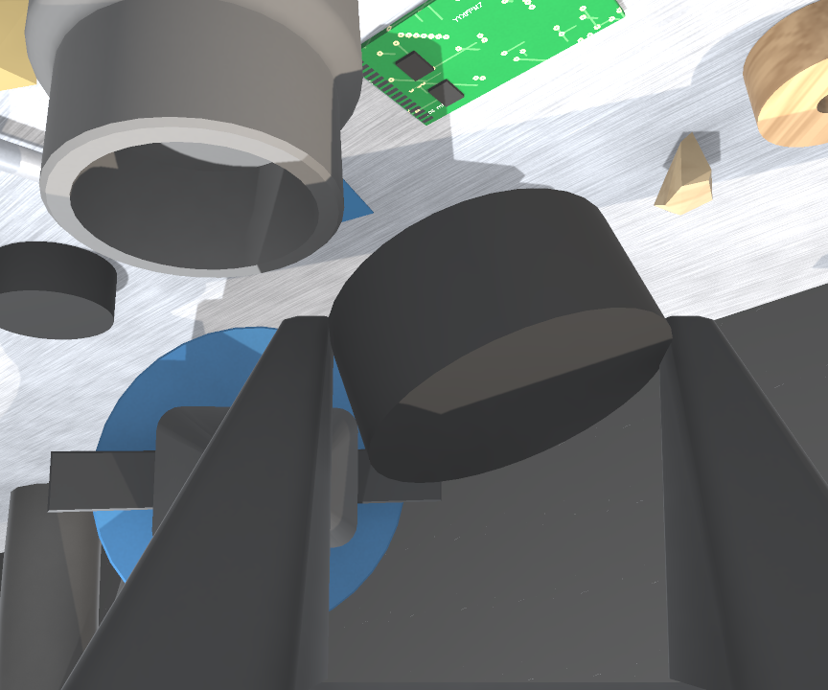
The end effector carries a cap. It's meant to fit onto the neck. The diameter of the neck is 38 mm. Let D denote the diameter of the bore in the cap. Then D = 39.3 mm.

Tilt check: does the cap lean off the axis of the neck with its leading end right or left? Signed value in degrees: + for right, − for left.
-14

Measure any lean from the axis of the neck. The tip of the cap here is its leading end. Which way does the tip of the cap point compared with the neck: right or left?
Left

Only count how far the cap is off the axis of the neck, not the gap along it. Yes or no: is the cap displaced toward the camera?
No

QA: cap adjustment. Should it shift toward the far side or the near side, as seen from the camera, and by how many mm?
Near side, 9 mm

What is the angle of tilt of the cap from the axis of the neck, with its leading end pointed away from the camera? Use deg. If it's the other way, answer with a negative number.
9

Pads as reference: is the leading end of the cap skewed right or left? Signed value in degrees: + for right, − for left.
-20
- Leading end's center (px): (471, 294)
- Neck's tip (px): (200, 214)
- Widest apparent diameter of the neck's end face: 293 px
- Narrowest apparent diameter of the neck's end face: 148 px
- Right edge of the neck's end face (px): (338, 211)
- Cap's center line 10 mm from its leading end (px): (497, 350)
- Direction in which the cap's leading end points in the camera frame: [-0.35, -0.82, 0.46]
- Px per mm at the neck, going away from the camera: 4.3
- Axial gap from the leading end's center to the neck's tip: 9 mm
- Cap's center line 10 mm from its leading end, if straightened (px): (478, 358)
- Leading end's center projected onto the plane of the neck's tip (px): (465, 240)
